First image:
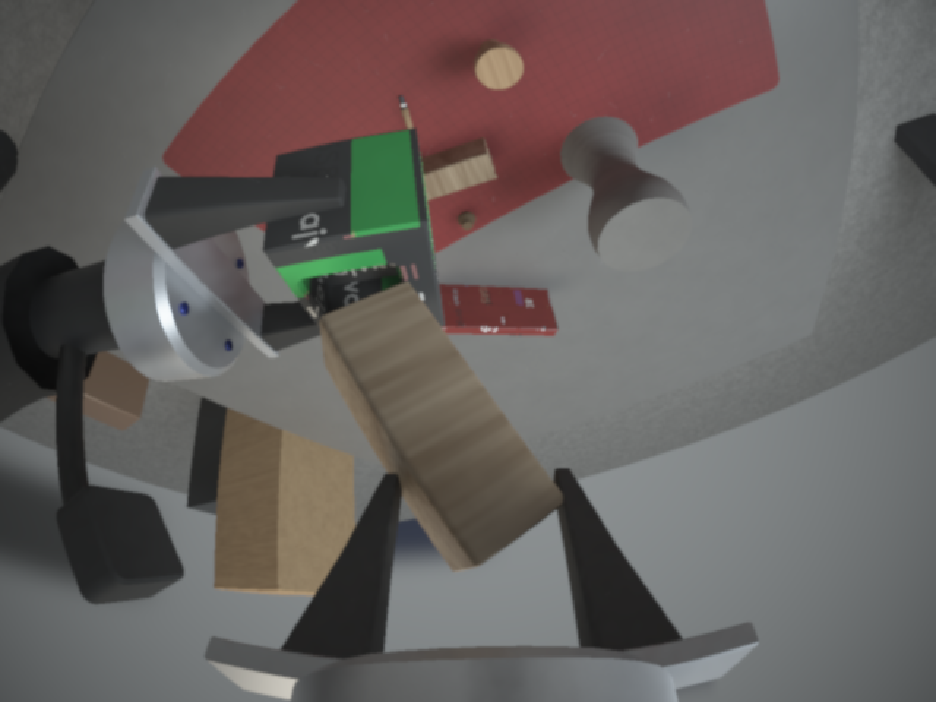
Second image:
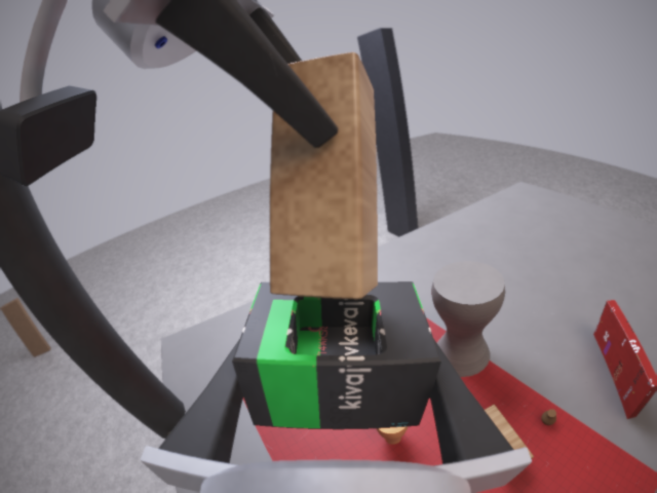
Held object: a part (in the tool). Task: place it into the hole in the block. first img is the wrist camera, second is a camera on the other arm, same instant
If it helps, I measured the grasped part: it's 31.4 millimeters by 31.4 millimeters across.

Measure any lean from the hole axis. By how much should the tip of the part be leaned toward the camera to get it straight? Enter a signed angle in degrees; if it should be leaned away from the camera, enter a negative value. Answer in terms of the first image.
6°

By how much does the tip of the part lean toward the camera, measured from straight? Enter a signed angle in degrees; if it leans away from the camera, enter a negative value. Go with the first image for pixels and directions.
-6°

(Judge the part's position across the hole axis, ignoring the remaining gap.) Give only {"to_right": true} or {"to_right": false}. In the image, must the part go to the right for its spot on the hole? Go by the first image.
{"to_right": false}

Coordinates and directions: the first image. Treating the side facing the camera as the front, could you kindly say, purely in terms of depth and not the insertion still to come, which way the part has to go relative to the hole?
Toward the back

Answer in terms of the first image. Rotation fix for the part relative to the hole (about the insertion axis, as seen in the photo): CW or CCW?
CCW

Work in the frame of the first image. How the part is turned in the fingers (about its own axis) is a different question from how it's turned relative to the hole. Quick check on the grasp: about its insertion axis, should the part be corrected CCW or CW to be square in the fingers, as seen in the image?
CCW

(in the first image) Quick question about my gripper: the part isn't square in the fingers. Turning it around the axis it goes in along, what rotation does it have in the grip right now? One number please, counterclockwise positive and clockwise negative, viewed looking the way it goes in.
-17°

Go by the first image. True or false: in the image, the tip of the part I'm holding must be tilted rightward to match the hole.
True

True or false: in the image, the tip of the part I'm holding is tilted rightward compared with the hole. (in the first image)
False

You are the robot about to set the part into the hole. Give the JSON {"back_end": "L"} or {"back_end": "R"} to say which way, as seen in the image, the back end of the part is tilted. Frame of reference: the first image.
{"back_end": "R"}
